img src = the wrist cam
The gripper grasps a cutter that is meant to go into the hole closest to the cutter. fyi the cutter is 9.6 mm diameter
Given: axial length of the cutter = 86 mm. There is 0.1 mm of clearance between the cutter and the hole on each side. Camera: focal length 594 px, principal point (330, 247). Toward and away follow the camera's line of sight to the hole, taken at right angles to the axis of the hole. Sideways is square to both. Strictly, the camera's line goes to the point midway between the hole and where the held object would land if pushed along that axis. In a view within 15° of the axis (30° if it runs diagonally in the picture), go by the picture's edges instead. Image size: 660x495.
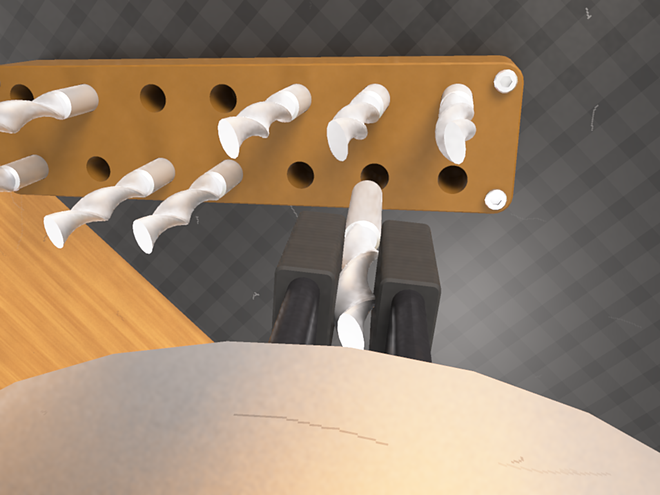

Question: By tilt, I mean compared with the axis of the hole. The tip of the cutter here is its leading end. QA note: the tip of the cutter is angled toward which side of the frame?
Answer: Left
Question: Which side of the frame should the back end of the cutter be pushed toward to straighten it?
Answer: Left
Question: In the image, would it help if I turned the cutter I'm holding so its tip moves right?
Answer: Yes
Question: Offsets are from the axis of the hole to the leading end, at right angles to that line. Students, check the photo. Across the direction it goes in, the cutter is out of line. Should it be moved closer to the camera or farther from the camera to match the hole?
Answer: Closer
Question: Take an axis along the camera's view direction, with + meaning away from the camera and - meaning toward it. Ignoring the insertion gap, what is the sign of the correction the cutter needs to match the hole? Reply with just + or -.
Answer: -
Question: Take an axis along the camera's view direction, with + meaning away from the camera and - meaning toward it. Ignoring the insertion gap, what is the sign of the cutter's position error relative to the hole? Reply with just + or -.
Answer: +
